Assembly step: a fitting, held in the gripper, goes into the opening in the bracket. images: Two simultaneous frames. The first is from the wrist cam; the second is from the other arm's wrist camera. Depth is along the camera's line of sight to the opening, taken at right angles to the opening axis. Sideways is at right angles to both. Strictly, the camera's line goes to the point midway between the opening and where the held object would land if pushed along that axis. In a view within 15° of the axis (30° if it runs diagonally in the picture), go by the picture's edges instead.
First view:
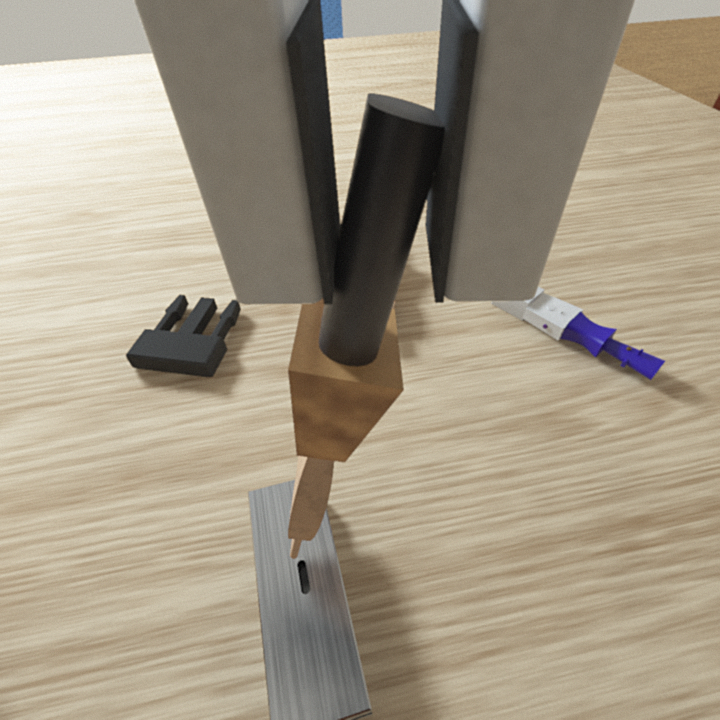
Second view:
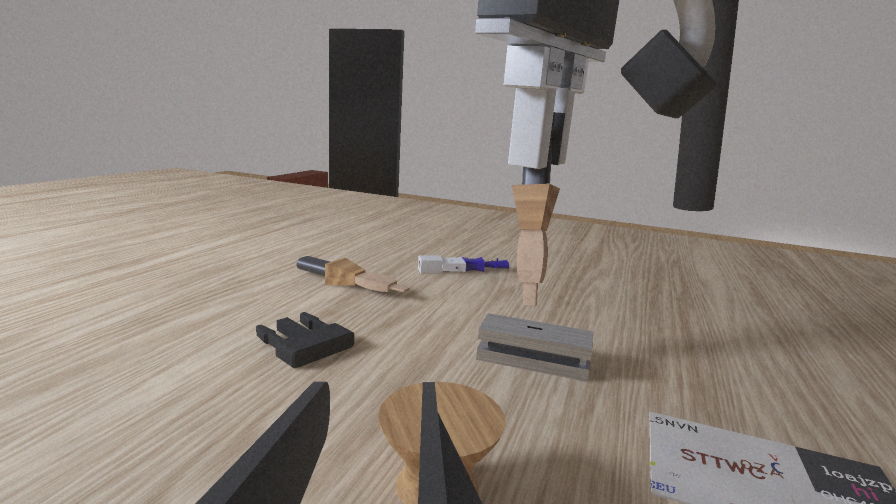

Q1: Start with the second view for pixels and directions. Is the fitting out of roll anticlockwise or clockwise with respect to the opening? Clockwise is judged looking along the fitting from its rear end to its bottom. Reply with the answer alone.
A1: clockwise
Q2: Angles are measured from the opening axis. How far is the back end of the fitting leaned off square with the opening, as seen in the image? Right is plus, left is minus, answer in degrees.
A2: -4°
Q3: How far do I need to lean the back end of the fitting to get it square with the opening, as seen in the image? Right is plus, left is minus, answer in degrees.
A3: 4°
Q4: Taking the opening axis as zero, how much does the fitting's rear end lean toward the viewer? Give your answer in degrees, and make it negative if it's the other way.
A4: -17
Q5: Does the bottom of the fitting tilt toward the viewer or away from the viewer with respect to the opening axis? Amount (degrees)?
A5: toward, 17 degrees
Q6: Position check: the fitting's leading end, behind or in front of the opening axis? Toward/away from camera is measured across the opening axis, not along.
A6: behind
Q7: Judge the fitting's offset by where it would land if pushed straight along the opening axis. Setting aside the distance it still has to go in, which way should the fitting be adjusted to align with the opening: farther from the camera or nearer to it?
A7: Nearer
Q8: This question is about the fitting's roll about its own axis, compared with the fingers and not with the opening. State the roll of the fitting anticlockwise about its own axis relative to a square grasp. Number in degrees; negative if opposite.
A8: 2
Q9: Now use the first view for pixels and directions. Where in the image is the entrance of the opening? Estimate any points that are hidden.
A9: (303, 576)
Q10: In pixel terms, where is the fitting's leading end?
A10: (295, 543)
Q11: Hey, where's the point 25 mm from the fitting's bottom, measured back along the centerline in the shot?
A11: (311, 480)
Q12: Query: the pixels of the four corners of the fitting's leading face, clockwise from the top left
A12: (293, 528), (300, 529), (297, 559), (289, 559)
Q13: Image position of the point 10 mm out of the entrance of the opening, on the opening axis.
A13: (297, 563)
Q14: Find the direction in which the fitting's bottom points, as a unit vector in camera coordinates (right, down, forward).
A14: [-0.23, 0.77, 0.60]
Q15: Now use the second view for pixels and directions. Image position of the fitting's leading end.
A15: (529, 305)
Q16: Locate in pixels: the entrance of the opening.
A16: (534, 328)
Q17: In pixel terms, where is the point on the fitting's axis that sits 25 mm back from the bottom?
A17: (532, 257)
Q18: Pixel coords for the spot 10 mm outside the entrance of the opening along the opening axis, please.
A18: (536, 310)
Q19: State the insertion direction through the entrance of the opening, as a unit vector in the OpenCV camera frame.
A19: [-0.06, 0.96, 0.27]
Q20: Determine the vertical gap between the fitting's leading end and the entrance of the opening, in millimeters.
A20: 12 mm
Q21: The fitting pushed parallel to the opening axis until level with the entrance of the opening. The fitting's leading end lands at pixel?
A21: (527, 326)
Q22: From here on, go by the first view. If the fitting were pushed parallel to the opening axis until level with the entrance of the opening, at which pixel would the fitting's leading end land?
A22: (302, 560)
